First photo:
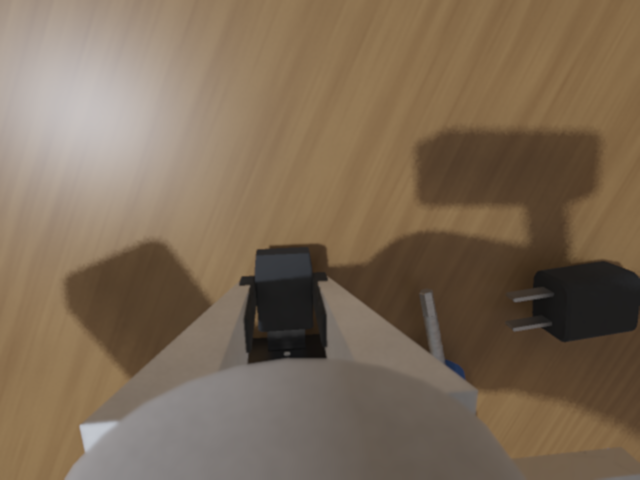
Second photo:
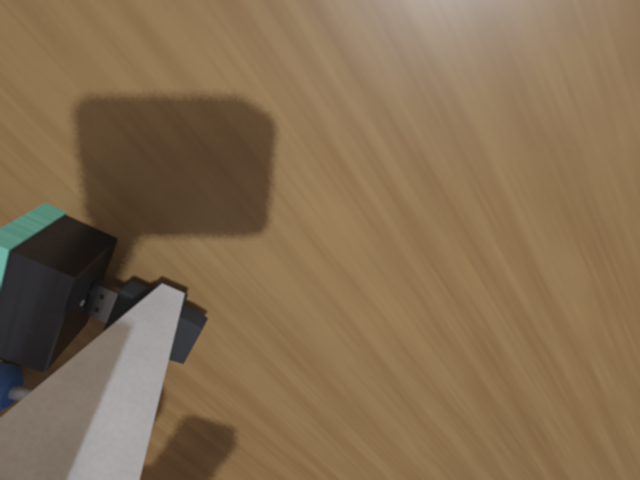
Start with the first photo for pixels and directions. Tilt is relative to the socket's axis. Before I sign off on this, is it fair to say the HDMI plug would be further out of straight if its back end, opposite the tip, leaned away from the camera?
No
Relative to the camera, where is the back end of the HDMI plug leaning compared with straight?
Toward the camera
